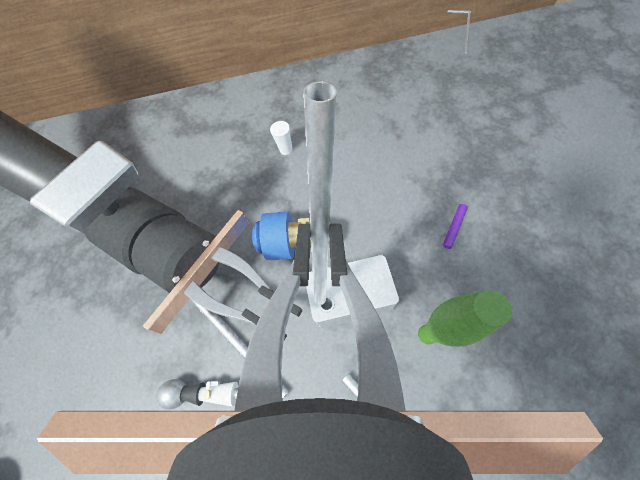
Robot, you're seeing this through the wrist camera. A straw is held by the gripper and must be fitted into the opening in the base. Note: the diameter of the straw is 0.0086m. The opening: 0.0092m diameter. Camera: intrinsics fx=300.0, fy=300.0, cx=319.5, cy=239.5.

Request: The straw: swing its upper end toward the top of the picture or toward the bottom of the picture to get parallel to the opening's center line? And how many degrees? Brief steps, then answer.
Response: Leading end at [319, 299]
50 mm back along its center line: [319, 272]
If it were straight, that would be at [311, 282]
The difference has a component of 9.5 px toward the top of the picture
At about 1.61 px/mm, that's 9.5 / 1.61 = 5.9 mm
Its upper end leans asin(5.9 / 50) = 7° that way, so its leading end points toward the bottom of the picture
Answer: down, 7°
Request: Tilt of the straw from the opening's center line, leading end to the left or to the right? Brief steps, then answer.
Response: Leading end at [319, 299]
50 mm back along its center line: [319, 272]
If it were straight, that would be at [311, 282]
The difference has a component of 8.0 px to the right
At about 1.65 px/mm, that's 8.0 / 1.65 = 4.8 mm
Its upper end leans asin(4.8 / 50) = 6° that way, so its leading end points to the left
Answer: left
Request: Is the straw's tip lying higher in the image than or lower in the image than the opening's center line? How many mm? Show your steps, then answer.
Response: Leading end at [319, 299], opening at [326, 304]
Gap along the axis ≈ 7.8 mm
Pushed straight in, it lands at [320, 301]
Its miss has a component of 3.0 px toward the top of the picture
Scale that way ≈ 1.3 px/mm
Offset = 3.0 / 1.3 = 2.3 mm
Answer: higher, 2.3 mm
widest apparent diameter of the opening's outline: 12 px
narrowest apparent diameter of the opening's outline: 12 px
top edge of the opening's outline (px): [326, 298]
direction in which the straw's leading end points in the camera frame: [0.00, 0.49, 0.87]
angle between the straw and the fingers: 63°
